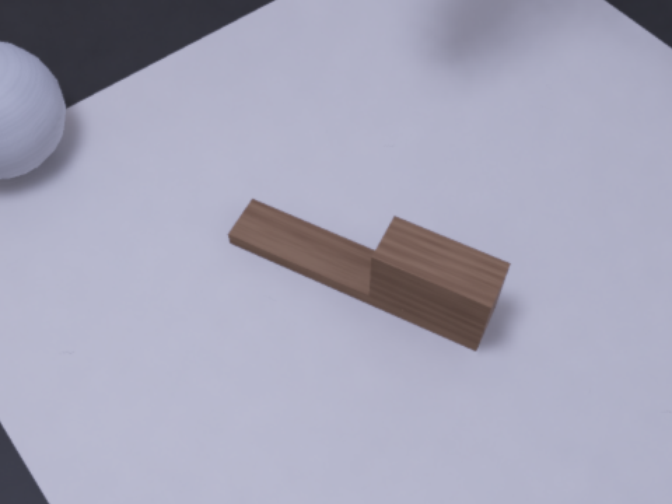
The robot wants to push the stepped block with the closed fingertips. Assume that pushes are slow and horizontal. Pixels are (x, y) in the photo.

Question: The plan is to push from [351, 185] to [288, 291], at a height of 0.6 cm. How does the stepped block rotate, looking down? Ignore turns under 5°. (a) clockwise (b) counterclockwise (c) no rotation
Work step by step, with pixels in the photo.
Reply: In the photo, it goes mostly down.
The center of mass is at [407, 277]. Projected to the push's height, it's at [405, 290].
The push's line passes left of the center of mass.
Pushing down, left of the center of mass, turns it counterclockwise.
Answer: b
